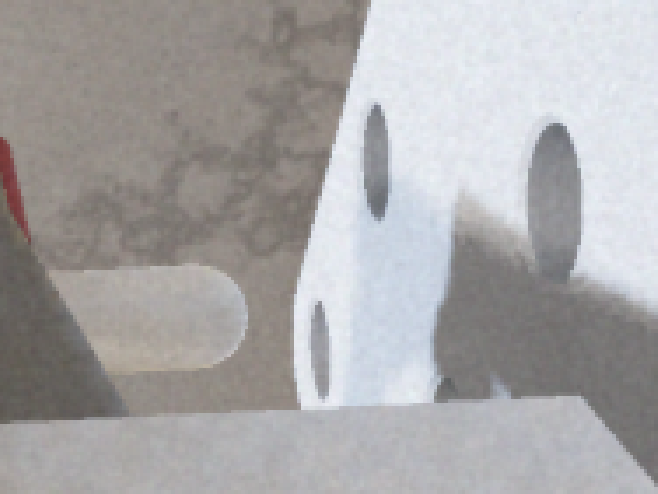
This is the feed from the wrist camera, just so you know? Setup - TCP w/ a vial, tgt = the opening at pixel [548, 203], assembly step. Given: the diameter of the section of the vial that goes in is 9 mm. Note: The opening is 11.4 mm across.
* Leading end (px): (245, 314)
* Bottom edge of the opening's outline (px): (550, 284)
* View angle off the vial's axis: 78.6 deg
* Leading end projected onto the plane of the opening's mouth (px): (432, 304)

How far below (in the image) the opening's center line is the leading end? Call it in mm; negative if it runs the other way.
7

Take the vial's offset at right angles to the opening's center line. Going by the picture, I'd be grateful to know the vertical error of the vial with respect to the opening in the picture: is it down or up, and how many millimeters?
Down, 7 mm

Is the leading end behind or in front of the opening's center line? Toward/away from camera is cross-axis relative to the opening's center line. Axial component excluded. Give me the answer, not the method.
Behind

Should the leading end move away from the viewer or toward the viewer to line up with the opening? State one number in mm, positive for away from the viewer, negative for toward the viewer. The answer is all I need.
-27

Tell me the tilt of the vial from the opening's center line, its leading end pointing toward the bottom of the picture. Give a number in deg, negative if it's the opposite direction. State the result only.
-0.2
